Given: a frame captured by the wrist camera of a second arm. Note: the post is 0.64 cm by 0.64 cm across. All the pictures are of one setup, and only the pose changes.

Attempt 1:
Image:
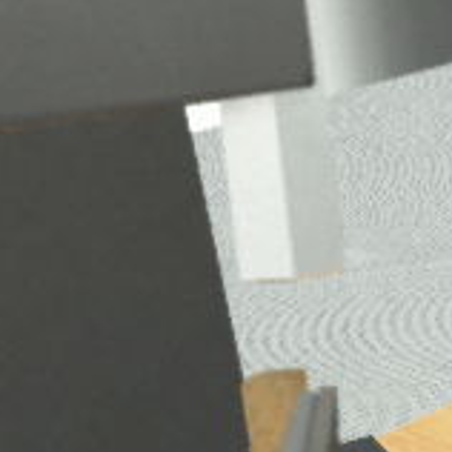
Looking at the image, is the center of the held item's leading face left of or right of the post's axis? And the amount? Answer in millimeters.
3.9 mm right

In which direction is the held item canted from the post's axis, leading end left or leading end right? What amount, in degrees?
1 degree left

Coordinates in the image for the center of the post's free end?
(273, 374)

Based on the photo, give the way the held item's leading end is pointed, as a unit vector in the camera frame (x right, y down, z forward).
[0.08, 0.96, 0.26]

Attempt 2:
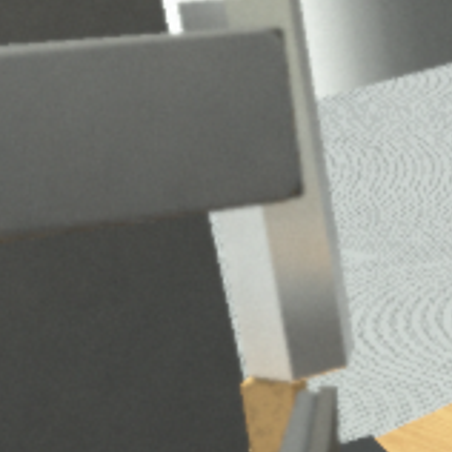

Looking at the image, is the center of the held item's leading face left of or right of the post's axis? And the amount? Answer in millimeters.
3.6 mm right

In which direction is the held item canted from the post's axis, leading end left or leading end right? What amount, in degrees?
2 degrees right

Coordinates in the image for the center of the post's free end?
(273, 374)

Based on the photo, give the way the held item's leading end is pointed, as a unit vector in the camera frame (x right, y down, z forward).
[0.12, 0.92, 0.38]

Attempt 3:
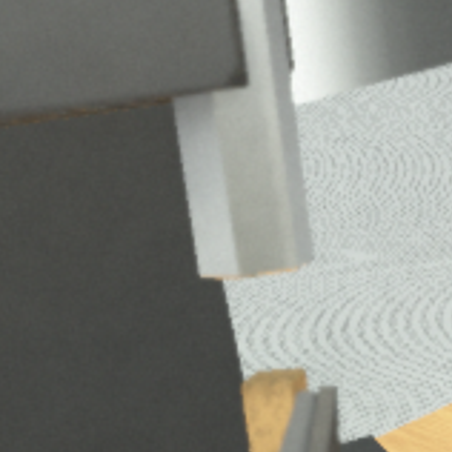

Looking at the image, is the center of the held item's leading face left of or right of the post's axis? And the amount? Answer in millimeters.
0.0 mm

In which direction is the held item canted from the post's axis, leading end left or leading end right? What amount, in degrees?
0 degrees

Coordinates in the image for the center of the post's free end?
(273, 374)

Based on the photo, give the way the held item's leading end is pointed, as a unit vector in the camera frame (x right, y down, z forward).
[0.11, 0.96, 0.25]

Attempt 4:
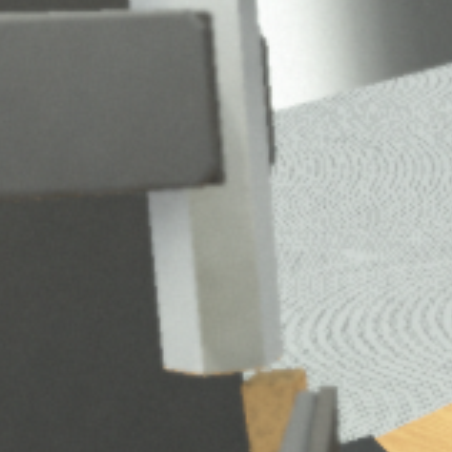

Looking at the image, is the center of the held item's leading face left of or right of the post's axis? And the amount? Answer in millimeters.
5.3 mm left

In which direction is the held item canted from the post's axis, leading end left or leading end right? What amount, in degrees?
4 degrees left

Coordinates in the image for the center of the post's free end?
(273, 374)

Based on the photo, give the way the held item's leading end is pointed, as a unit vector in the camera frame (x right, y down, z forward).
[0.04, 0.97, 0.22]

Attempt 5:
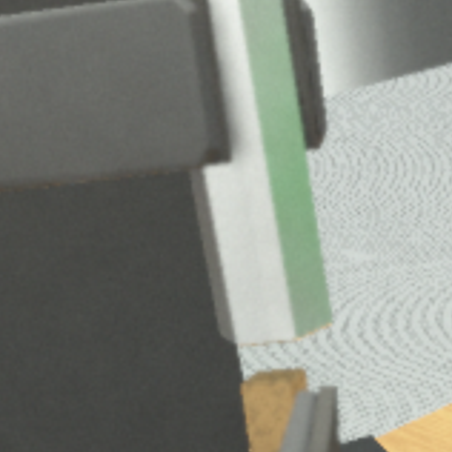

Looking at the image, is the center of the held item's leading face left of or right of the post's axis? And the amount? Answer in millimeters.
1.1 mm right

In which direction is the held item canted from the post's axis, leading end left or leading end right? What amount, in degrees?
2 degrees right

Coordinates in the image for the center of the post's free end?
(273, 374)

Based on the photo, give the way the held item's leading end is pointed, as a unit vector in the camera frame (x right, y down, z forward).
[0.13, 0.94, 0.31]

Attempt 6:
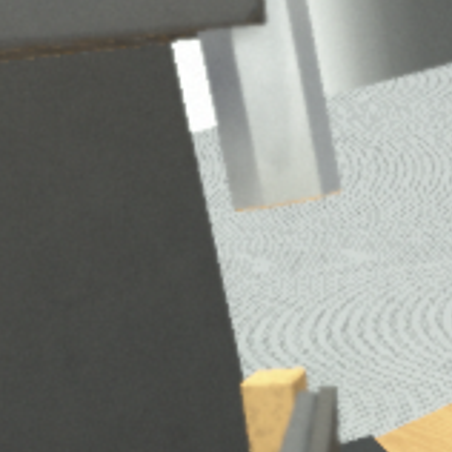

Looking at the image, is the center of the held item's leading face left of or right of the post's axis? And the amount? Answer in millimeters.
4.7 mm right

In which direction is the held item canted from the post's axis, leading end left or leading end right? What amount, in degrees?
3 degrees right

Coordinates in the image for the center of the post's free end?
(273, 374)

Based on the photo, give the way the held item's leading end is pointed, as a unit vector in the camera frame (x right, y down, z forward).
[0.17, 0.96, 0.22]
